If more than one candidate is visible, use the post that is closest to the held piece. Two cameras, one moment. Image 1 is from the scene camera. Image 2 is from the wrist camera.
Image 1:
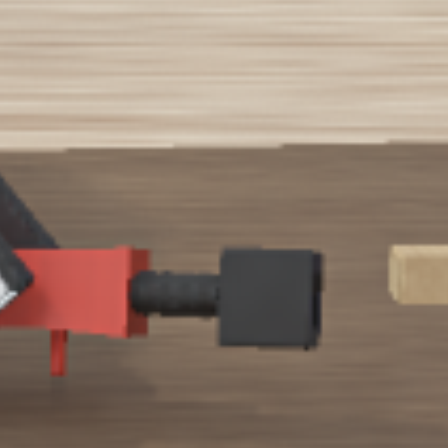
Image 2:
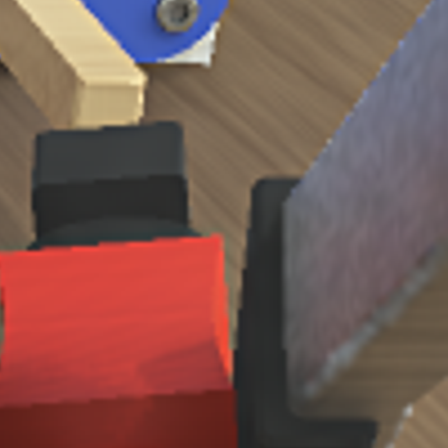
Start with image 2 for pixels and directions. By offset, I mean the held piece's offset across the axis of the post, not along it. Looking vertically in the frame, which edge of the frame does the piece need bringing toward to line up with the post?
The top edge

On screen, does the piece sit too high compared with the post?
No

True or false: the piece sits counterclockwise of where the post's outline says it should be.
True.

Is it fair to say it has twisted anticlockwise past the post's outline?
Yes

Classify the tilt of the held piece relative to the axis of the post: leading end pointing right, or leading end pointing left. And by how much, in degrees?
Right, 18.2 degrees

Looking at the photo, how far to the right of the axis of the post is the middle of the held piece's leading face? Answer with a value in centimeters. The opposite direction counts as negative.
-0.21
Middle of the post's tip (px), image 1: (393,274)
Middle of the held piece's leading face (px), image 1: (316,300)
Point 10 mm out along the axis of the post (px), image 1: (301,275)
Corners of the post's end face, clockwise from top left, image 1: (390,249), (399,259), (396,300), (387,289)
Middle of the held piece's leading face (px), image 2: (114,194)
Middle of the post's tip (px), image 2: (108,112)
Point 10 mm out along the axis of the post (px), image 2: (152,165)
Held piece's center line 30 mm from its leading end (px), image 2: (114,384)
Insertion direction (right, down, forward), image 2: [-0.31, -0.55, 0.78]
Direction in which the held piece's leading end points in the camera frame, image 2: [0.00, -0.56, 0.83]
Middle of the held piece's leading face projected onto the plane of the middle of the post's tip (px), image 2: (81,152)
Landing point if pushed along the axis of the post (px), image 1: (388,299)

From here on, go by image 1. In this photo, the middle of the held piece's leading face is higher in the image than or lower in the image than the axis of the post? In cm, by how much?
Lower, 0.27 cm

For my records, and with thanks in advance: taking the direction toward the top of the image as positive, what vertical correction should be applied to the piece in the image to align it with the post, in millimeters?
+2.7 mm
